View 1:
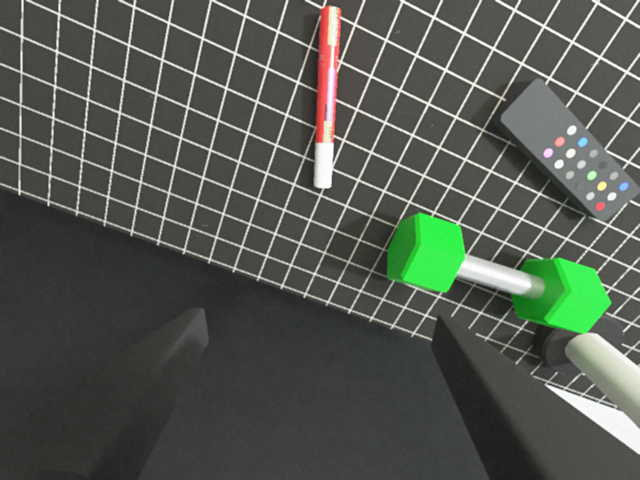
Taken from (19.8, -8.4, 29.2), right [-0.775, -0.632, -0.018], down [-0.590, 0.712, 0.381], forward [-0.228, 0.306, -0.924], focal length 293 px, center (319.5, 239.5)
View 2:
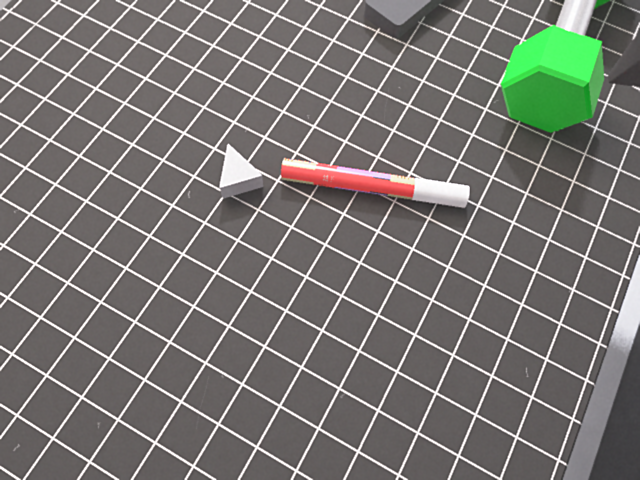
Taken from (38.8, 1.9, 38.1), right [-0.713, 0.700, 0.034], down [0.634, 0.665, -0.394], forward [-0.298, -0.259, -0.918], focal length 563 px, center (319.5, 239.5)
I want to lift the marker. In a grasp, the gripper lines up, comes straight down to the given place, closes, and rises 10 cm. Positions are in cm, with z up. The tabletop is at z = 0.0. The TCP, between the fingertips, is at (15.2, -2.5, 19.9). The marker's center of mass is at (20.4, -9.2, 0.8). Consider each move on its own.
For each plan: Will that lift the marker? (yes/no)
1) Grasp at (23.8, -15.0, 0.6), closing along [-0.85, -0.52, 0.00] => yes
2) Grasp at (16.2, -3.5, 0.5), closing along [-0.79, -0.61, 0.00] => yes
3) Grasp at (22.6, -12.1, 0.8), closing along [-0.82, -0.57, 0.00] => yes
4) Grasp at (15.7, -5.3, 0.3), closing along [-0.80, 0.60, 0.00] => no
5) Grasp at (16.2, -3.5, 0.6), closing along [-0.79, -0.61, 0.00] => yes
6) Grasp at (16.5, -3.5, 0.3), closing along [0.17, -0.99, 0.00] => no
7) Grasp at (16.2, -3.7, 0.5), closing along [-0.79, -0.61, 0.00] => yes
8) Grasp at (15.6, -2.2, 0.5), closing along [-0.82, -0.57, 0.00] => no
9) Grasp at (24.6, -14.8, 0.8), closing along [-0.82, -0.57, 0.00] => yes
